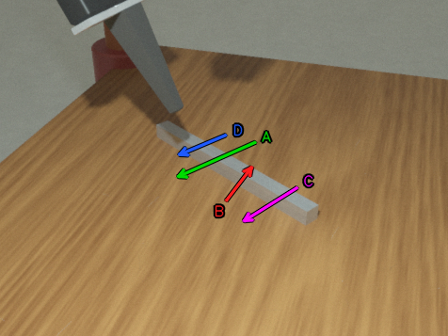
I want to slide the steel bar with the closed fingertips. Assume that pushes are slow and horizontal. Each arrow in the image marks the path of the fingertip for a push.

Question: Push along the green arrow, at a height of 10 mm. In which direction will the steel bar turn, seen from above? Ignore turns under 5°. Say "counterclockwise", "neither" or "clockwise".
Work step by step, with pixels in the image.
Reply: The push goes from [255, 142] to [178, 176].
In the image, it goes mostly left.
The center of mass is at [229, 167].
The push's line passes above the center of mass.
Pushing left, above the center of mass, turns it counterclockwise.
Answer: counterclockwise
